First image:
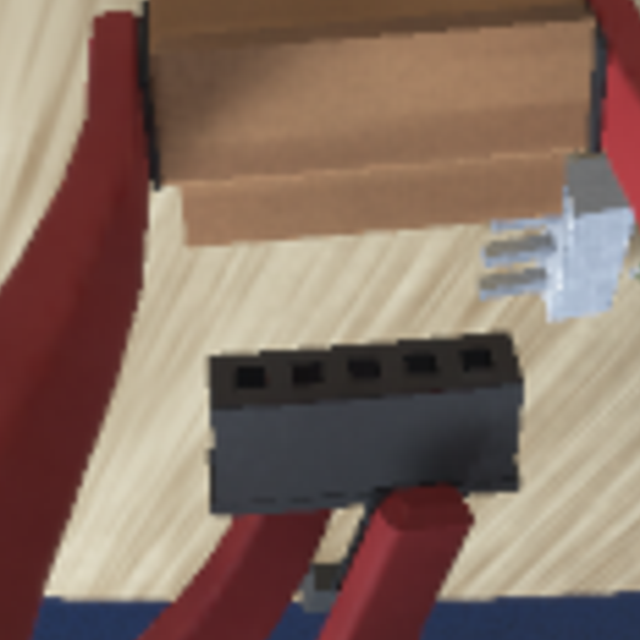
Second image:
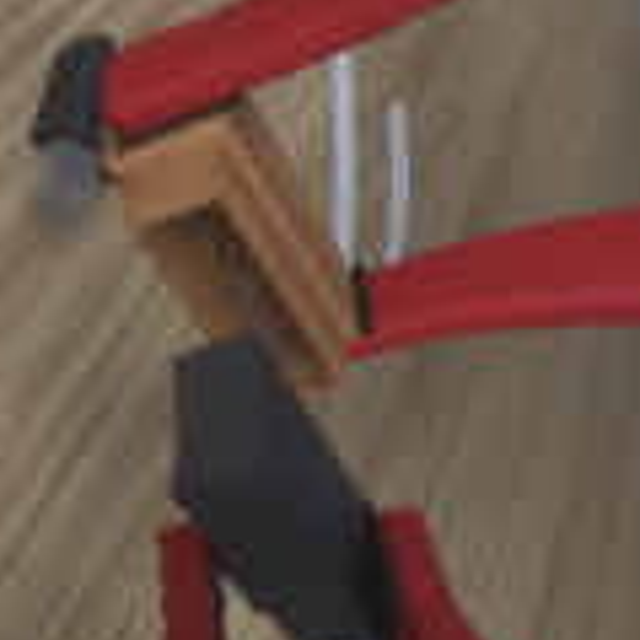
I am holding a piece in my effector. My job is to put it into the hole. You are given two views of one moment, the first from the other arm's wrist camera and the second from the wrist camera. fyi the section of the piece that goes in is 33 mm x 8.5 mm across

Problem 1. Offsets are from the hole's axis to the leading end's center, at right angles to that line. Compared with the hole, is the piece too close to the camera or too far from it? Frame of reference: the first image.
Too close
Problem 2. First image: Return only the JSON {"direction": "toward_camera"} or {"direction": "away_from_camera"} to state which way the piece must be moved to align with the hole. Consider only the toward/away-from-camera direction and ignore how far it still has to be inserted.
{"direction": "away_from_camera"}
